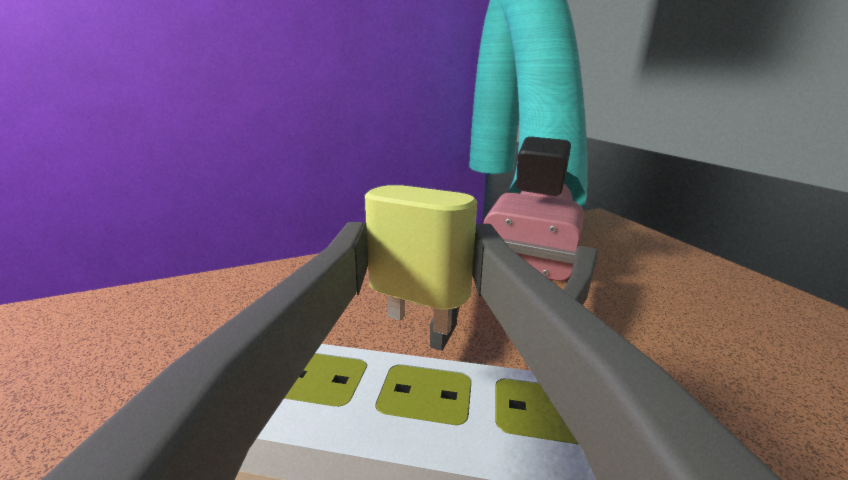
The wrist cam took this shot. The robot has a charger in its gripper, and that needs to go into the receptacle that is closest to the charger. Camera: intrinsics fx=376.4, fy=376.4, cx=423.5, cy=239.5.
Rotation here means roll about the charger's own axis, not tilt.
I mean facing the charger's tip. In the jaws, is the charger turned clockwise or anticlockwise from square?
Anticlockwise
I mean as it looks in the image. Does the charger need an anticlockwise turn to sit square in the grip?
Yes
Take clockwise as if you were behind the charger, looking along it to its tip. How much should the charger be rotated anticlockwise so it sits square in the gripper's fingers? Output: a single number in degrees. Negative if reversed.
27
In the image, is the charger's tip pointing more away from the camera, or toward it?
Away
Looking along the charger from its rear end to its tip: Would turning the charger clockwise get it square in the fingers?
No
